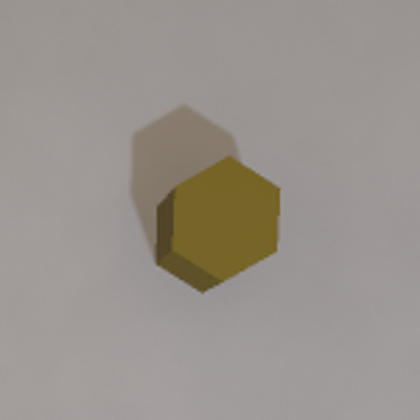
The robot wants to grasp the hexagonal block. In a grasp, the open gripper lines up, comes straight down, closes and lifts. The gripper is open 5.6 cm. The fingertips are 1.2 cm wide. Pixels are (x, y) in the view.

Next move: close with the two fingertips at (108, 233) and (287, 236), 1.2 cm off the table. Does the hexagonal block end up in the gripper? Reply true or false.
true
